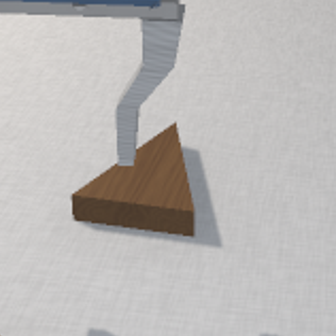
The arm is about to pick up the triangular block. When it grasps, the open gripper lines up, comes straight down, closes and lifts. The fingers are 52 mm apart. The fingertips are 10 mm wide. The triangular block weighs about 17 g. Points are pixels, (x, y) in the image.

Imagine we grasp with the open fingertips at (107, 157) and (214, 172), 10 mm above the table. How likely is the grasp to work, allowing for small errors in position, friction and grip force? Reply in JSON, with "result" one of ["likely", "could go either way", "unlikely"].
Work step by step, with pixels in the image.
Way in: clear.
The fingers overlap it by 4 mm from their tips.
Width at the pads: 29 mm
Once gripped, the pads press on it about 20° from head-on.
Weight: about 17 g
Center of mass: (148, 185), 13 mm horizontally from the middle of where it's gripped
The pads can hold that.
Answer: {"result": "likely"}
